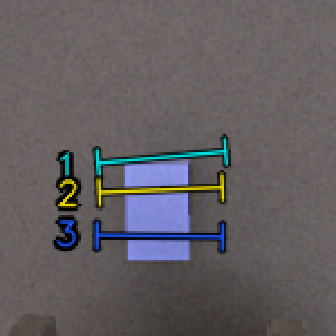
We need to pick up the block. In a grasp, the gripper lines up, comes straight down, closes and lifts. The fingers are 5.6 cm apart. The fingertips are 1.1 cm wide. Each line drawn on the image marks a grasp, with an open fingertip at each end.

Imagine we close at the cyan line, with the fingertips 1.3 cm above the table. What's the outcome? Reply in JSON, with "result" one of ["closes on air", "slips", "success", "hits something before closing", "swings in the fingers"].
{"result": "success"}
